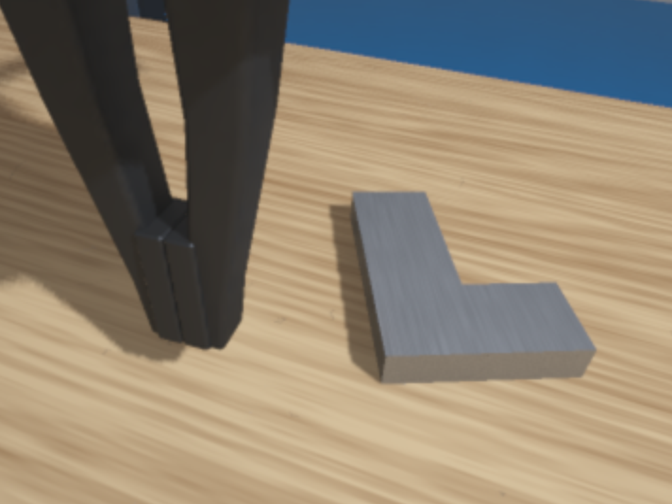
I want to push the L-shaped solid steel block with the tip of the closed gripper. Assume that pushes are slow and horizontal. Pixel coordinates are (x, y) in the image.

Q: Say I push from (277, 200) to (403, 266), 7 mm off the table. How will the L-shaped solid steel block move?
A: It slides, and turns clockwise by about 20° (seen from above).
